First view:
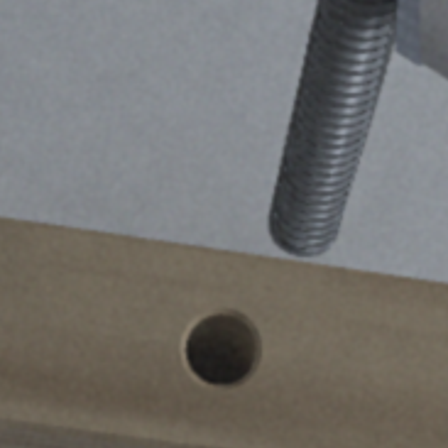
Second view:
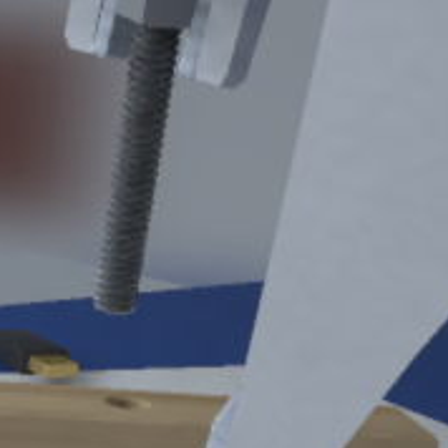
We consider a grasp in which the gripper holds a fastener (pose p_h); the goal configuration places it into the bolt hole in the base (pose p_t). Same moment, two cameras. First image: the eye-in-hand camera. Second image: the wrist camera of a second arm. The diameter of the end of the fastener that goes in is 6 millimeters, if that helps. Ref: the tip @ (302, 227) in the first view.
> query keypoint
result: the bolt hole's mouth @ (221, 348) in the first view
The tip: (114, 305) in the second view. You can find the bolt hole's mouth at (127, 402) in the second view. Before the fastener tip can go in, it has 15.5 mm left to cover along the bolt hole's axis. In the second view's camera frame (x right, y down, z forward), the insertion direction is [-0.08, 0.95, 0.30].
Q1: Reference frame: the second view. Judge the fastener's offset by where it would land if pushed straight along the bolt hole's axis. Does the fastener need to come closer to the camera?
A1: No.
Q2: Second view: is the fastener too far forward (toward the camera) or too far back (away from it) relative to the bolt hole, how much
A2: too far forward, 8.1 mm
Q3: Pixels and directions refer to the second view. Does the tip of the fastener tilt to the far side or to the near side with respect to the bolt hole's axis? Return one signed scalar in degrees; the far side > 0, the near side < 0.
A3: 16.4
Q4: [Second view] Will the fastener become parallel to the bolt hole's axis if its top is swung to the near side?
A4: No
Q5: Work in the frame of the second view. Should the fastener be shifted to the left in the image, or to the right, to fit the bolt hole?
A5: It should be shifted to the right.
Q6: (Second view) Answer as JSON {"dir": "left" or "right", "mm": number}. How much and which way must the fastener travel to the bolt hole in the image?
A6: {"dir": "right", "mm": 3.2}
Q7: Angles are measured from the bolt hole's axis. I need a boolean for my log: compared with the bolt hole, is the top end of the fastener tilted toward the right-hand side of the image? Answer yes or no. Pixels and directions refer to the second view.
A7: yes
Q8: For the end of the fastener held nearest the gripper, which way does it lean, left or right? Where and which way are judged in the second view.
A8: right
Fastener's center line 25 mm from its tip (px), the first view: (351, 39)
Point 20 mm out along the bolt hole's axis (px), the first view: (240, 299)
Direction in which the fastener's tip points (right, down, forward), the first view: [-0.16, 0.65, 0.74]
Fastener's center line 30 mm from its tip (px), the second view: (148, 87)
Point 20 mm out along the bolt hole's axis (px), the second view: (141, 266)
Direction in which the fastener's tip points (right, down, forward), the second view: [-0.10, 0.82, 0.56]
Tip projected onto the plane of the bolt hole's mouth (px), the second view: (103, 414)
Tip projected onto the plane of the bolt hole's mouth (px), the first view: (282, 271)
